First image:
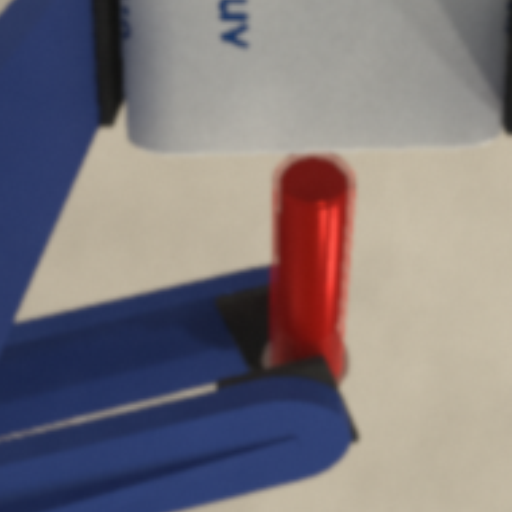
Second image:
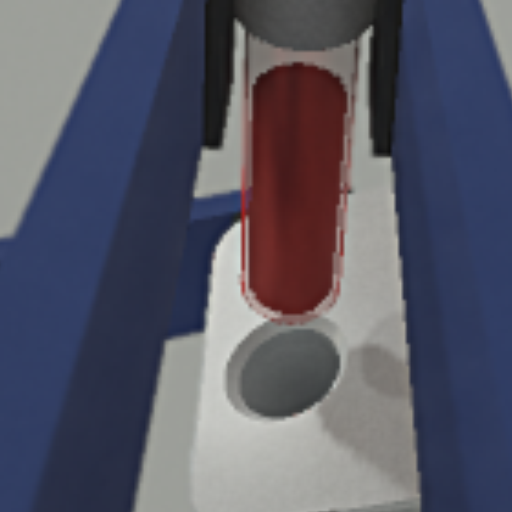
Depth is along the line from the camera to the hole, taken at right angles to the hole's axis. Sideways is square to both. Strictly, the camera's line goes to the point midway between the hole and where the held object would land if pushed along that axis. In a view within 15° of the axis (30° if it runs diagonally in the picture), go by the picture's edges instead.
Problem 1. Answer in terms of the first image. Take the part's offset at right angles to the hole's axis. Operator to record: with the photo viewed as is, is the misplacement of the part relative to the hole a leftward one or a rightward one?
Rightward
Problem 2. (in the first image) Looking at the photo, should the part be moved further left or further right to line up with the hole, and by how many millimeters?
Further left, 3.2 mm
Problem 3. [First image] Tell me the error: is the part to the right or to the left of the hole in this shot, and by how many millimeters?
To the right, 3.2 millimeters
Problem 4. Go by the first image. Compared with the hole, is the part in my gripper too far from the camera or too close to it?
It's too far from the camera.
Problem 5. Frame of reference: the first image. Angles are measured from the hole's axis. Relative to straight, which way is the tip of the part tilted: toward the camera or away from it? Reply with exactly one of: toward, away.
toward
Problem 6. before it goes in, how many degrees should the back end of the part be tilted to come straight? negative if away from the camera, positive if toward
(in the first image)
+21°
